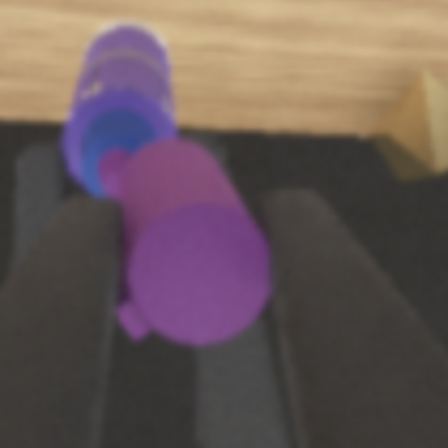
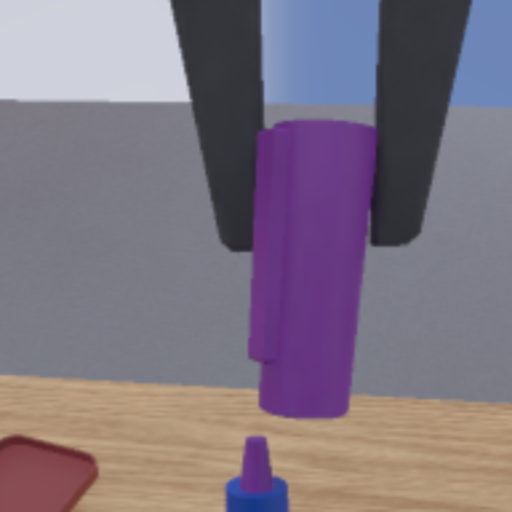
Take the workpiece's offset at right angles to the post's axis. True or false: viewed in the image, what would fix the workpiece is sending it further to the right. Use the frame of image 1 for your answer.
False
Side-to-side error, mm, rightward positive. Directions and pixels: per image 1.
7.7 mm
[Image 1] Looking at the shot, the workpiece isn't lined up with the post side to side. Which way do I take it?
Left
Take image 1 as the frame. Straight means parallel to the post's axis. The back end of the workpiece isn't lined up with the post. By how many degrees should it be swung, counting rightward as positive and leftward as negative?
-3°
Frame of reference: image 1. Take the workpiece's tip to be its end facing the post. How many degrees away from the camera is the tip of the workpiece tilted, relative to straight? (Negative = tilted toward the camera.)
6°
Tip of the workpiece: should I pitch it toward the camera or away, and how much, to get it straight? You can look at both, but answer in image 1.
Toward, 6°
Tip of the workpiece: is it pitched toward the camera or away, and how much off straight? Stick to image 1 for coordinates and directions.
Away, 6°
